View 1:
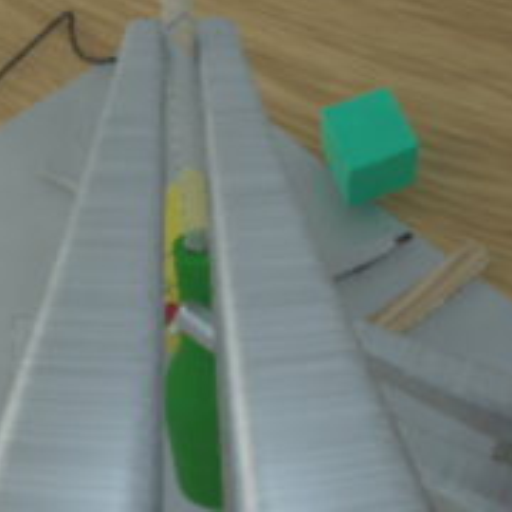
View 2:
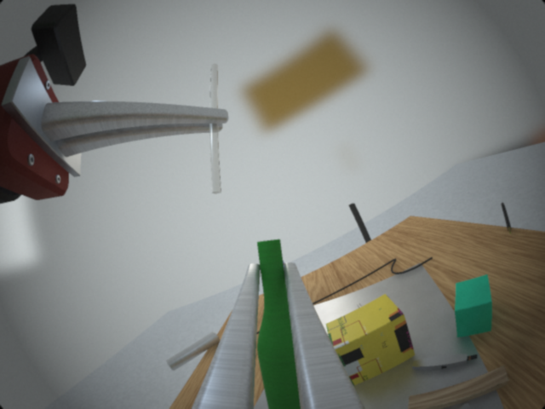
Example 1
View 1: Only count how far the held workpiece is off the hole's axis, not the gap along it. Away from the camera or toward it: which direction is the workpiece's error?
Toward the camera.

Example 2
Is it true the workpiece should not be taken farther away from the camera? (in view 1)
No

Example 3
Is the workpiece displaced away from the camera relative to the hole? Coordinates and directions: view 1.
No
